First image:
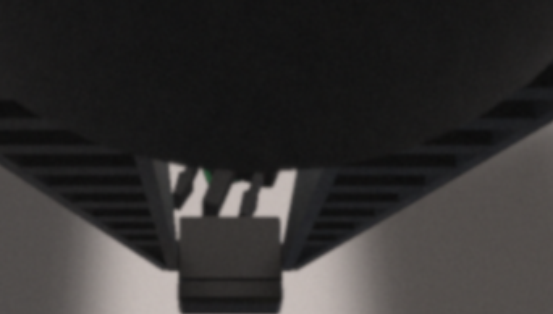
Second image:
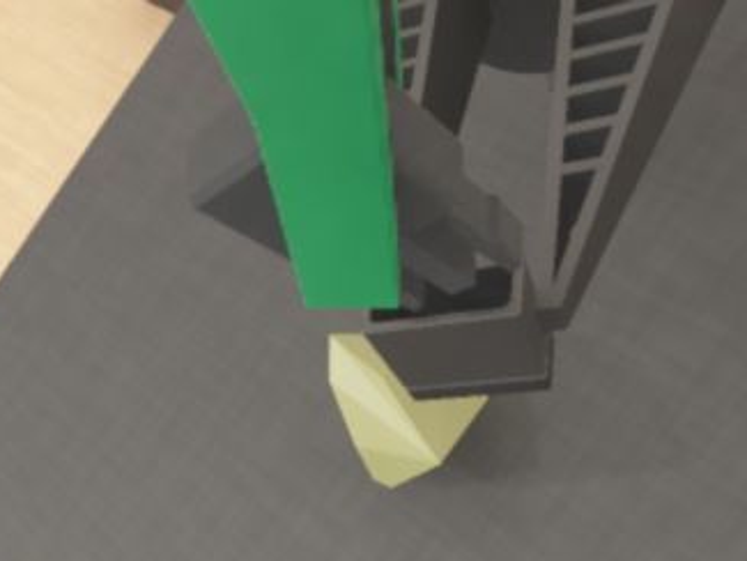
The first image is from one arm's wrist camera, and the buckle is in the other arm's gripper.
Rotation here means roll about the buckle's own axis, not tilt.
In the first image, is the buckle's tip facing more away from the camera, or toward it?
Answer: Toward
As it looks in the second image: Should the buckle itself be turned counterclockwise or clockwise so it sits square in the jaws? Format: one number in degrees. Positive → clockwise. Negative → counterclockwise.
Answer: -10.1
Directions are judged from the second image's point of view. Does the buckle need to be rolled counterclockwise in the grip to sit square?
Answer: Yes
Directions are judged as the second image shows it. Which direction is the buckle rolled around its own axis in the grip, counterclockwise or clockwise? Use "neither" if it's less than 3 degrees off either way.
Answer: Clockwise
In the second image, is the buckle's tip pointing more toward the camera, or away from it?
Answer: Away
